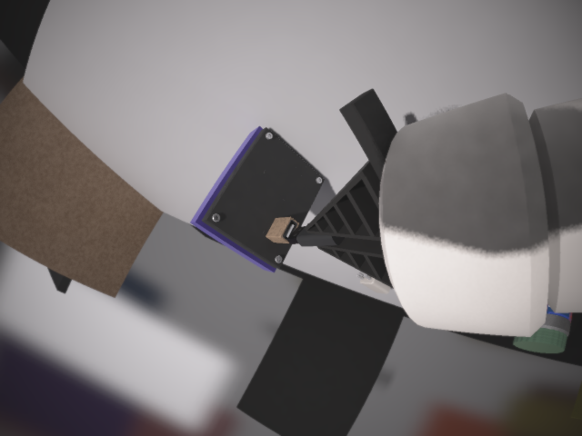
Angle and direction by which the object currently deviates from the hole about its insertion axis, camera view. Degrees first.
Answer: 18° clockwise
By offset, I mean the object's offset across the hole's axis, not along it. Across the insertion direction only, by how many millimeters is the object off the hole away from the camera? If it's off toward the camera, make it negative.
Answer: -2.6 mm
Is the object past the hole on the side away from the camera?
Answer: No
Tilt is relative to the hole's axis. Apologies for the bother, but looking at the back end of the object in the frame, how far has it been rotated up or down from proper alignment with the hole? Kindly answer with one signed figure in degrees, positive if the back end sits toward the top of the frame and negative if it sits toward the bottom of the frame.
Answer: +4°
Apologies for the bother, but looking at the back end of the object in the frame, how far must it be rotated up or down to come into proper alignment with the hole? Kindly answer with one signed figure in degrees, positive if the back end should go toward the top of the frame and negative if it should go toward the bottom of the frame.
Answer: -4°
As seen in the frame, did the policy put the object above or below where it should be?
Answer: Below
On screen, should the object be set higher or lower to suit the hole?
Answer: higher
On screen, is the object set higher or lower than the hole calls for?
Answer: lower
